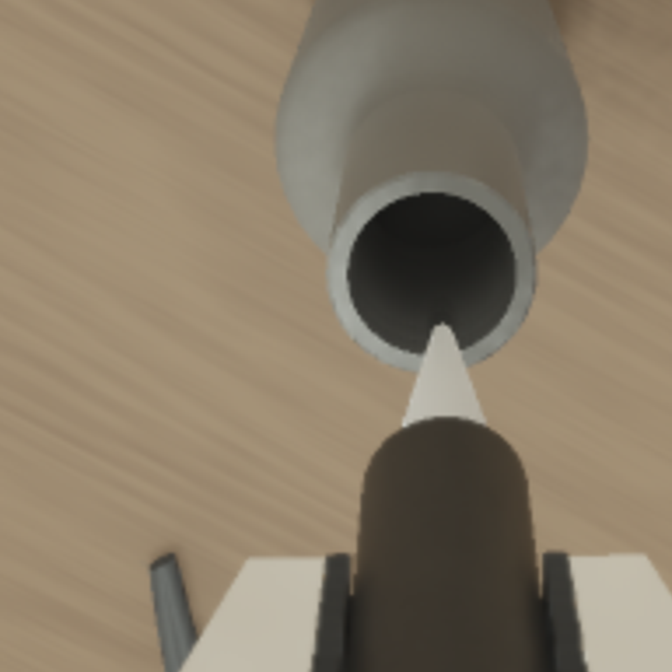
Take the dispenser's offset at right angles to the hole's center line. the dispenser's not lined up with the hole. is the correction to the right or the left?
to the left

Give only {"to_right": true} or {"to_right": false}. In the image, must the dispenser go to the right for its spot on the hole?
{"to_right": false}

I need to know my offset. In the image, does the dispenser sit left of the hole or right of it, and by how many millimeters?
Right of it, 0.9 mm

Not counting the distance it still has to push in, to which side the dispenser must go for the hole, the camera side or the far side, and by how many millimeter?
To the camera side, 5.4 mm.

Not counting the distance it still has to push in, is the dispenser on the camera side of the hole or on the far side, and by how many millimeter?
On the far side, 5.4 mm.

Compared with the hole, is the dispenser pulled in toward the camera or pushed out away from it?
Pushed out
